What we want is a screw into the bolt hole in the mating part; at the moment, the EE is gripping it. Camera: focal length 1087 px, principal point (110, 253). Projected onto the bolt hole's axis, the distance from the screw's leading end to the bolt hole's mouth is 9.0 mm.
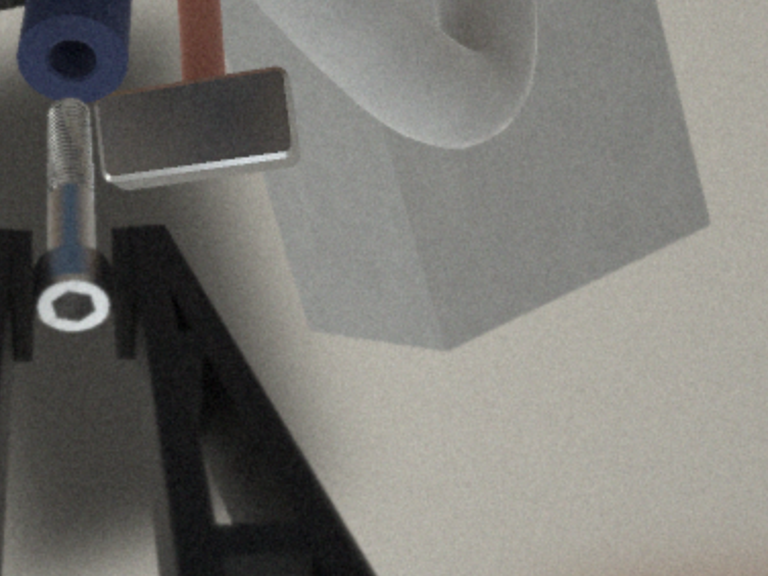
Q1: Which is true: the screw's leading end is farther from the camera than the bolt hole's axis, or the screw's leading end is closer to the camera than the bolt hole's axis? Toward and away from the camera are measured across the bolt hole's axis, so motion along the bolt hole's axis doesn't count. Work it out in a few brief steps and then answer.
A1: Tip at (68, 114), bolt hole at (72, 61)
Gap along the axis ≈ 9.0 mm
Pushed straight in, it lands at (73, 72)
Its miss has a component of 10.8 px farther from the camera
Scale that way ≈ 5.39 px/mm
Offset = 10.8 / 5.39 = 2.0 mm
Final answer: Farther

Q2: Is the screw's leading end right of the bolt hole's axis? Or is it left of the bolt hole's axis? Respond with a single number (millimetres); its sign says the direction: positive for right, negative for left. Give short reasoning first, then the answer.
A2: Tip at (68, 114), bolt hole at (72, 61)
Gap along the axis ≈ 9.0 mm
Pushed straight in, it lands at (73, 72)
Its miss has a component of 2.4 px right
Scale that way ≈ 6.92 px/mm
Offset = 2.4 / 6.92 = 0.3 mm
Final answer: +0.3

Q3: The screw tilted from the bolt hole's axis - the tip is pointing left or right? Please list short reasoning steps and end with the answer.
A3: Tip at (68, 114)
30 mm back along its center line: (72, 259)
If it were straight, that would be at (49, 279)
The difference has a component of 20.1 px right
At about 8.28 px/mm, that's 20.1 / 8.28 = 2.4 mm
Its rear end leans asin(2.4 / 30) = 5° that way, so its tip points left
Final answer: Left

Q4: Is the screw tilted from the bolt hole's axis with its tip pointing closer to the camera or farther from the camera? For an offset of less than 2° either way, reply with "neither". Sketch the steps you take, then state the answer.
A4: Tip at (68, 114)
30 mm back along its center line: (72, 259)
If it were straight, that would be at (49, 279)
The difference has a component of 20.1 px closer to the camera
At about 5.28 px/mm, that's 20.1 / 5.28 = 3.8 mm
Its rear end leans asin(3.8 / 30) = 7° that way, so its tip points farther from the camera
Final answer: Farther
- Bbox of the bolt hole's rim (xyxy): [48, 41, 96, 79]
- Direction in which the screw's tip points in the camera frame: [-0.04, -0.68, 0.74]
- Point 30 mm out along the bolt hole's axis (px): (54, 213)
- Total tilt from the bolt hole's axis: 9°
